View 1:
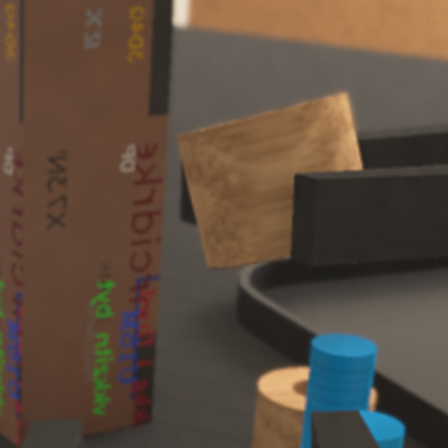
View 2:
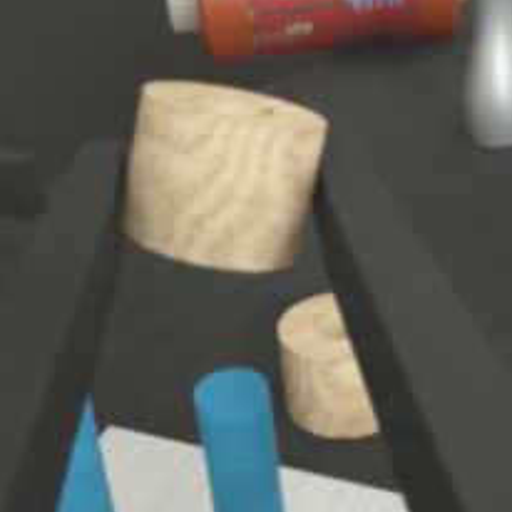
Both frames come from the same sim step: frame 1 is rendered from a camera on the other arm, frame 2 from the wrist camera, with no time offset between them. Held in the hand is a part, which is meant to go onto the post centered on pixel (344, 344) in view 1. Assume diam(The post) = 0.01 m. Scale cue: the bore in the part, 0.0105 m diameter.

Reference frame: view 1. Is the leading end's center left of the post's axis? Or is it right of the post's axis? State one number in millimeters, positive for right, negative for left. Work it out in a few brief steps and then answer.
Leading end at x=290, y=247, post at x=344, y=344
Gap along the axis ≈ 16.4 mm
Pushed straight on, it lands at x=279, y=355
Its miss has a component of 63.0 px left
Scale that way ≈ 6.64 px/mm
Offset = 63.0 / 6.64 = 9.5 mm
Final answer: -9.5
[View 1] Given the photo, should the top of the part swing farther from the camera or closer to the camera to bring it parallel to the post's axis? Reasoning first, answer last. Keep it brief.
If it were straight, the part would be seen about 74° from end-on
It's seen about 84° from end-on
Its top leans 84 - 74 = 10° farther from the camera, so its leading end points closer to the camera
Final answer: closer
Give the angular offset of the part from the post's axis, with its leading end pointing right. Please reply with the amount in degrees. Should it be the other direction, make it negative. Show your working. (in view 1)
Leading end at x=290, y=247
10 mm back along its center line: x=275, y=176
If it were straight, that would be at x=297, y=176
The difference has a component of 23.1 px left
At about 7.13 px/mm, that's 23.1 / 7.13 = 3.2 mm
Its top leans asin(3.2 / 10) = 19° that way, so its leading end points right
Final answer: 19
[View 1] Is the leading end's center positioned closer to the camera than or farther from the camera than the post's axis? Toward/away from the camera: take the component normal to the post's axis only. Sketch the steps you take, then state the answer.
View 1: leading end at x=290, y=247, post at x=344, y=344
View 2: leading end at x=208, y=239, post at x=230, y=390
Let g be the gap along the axis, d the offset away from view 1's camera, and s the offset to the right in view 1
s ≈ -9.5 mm
In view 1 it looks 12.9 mm out along the axis: 0.94 g + 0.33 d + 0.01 s = 12.9
In view 2 it looks 0.2 mm across the axis (right is positive): 0.78 d - 0.63 s = 0.2
Solving: g = 16.4 mm, d = -7.4 mm
Final answer: closer
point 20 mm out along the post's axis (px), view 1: x=360, y=215
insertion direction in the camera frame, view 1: [-0.07, 0.88, 0.47]
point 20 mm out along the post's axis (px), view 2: x=210, y=258
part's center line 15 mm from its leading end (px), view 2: x=230, y=131
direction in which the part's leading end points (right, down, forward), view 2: [-0.19, 0.94, 0.28]
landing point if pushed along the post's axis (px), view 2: x=224, y=340
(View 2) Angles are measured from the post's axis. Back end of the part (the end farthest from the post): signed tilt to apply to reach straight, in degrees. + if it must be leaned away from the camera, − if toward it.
-9°
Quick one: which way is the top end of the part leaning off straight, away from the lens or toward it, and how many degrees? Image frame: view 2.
Away from the lens, 9°
